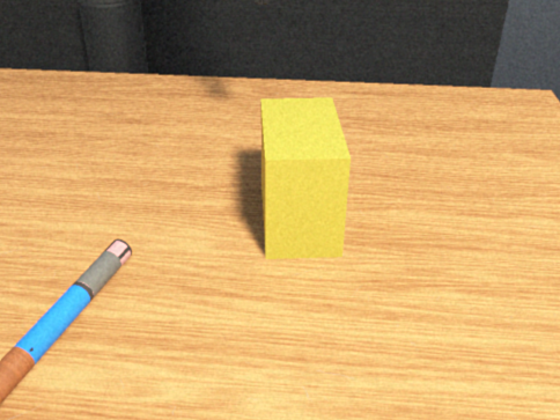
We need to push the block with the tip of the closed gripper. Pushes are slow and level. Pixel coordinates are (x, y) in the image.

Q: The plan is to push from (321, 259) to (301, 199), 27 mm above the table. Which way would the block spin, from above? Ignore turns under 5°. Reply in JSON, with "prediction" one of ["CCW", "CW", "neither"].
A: {"prediction": "neither"}
